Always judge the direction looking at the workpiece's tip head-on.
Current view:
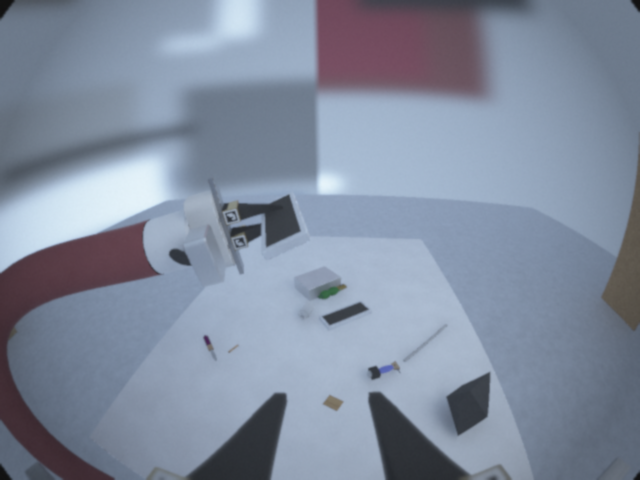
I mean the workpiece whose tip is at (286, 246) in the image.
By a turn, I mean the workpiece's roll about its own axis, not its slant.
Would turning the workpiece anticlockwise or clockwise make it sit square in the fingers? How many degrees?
Clockwise, 14°
